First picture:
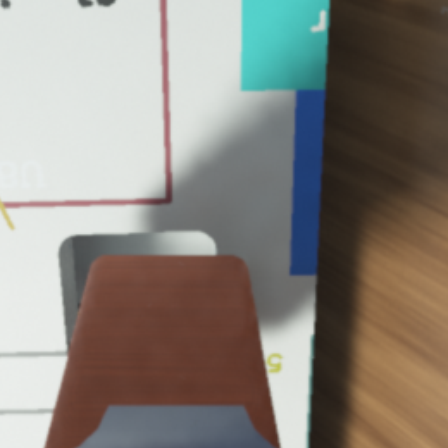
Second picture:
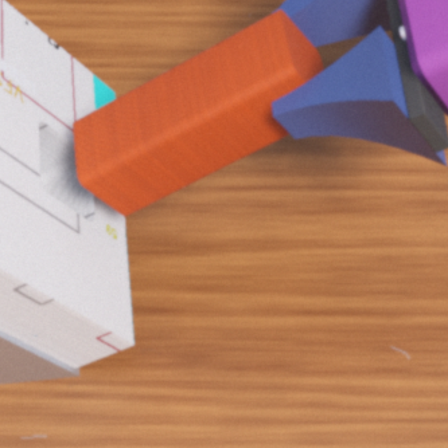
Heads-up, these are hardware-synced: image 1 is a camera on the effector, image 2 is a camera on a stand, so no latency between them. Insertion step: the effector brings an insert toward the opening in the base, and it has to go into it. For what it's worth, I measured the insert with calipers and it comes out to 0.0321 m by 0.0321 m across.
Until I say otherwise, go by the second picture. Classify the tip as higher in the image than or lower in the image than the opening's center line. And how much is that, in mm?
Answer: 4.6 mm lower
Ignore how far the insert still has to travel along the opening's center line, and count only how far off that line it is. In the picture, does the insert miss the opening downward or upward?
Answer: It misses downward in the picture.
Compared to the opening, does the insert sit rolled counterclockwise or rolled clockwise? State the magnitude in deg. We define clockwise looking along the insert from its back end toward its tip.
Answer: 1.5° clockwise
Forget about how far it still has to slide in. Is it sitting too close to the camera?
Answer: No
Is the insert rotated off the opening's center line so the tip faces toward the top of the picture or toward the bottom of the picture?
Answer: down
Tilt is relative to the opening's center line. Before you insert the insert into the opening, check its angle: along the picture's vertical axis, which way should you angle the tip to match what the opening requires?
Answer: Up
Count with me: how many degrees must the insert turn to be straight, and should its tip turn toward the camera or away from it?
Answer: 1.9 degrees, away from the camera.
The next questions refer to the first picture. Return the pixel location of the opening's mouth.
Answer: (139, 306)
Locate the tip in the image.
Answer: (169, 329)
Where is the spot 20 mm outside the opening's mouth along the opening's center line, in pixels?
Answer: (136, 347)
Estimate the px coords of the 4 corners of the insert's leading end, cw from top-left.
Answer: (89, 254), (249, 254), (244, 398), (94, 398)
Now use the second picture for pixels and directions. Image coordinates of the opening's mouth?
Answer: (67, 171)
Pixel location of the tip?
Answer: (100, 169)
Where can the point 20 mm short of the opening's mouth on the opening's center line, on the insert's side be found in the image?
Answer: (108, 152)
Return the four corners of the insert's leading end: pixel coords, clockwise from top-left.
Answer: (72, 117), (121, 156), (128, 219), (77, 182)
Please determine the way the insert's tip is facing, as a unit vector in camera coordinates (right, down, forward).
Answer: [-0.85, 0.41, 0.33]
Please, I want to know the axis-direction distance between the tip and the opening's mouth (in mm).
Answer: 11.2
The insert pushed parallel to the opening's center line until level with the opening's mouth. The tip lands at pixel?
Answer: (77, 179)
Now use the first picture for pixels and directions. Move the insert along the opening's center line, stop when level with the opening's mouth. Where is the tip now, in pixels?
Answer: (169, 307)
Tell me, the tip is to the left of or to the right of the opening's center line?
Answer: right
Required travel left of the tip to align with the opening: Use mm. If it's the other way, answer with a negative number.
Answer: 6.6
